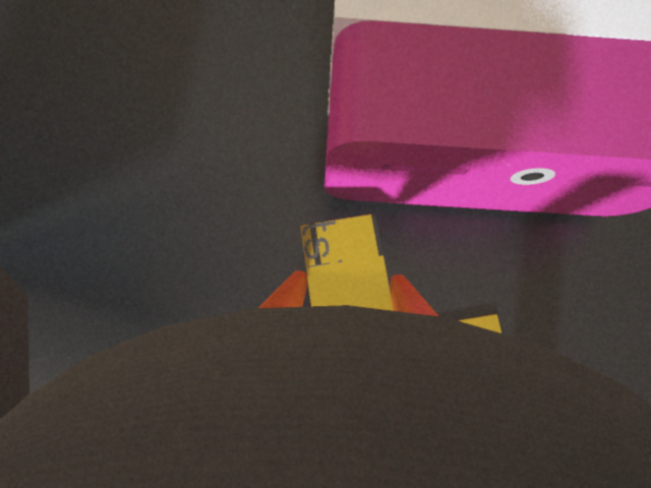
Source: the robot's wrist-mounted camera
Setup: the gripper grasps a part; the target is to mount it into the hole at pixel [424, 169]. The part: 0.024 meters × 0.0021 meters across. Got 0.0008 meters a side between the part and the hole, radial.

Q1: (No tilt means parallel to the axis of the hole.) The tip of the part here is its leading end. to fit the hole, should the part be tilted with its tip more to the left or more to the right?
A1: right
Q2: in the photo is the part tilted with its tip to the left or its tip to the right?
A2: left
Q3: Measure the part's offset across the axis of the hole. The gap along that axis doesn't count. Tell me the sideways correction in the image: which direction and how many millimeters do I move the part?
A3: Right, 26.3 mm
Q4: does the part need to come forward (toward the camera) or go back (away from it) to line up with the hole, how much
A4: forward, 8.3 mm
